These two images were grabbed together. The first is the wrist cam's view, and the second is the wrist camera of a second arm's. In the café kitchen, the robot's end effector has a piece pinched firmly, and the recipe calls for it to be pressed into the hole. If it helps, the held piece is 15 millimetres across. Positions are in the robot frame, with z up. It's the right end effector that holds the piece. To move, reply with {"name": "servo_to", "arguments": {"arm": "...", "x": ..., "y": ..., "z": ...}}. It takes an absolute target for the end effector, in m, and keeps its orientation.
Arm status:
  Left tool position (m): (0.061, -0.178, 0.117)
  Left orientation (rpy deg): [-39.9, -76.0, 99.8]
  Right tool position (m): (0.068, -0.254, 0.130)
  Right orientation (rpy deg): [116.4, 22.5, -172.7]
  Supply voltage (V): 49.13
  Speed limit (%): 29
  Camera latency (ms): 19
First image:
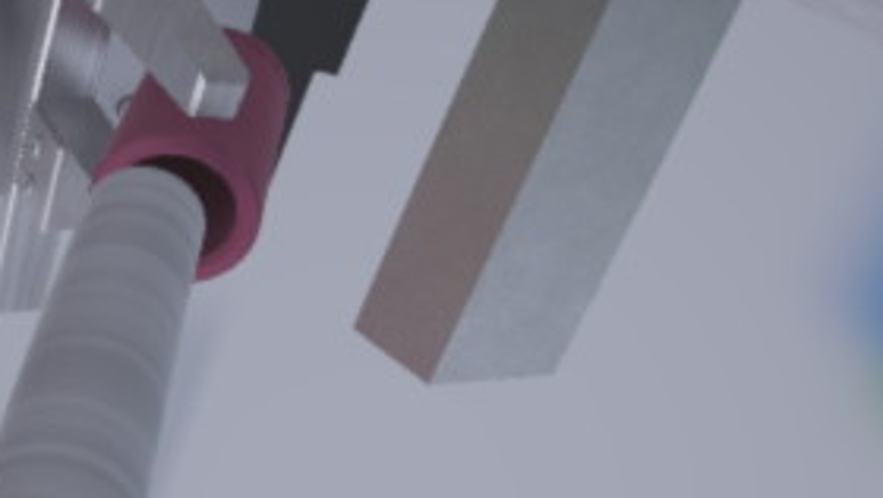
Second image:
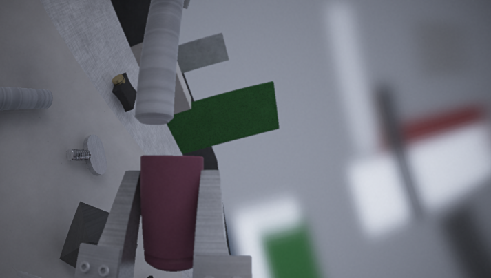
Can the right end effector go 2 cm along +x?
{"name": "servo_to", "arguments": {"arm": "right", "x": 0.088, "y": -0.254, "z": 0.130}}
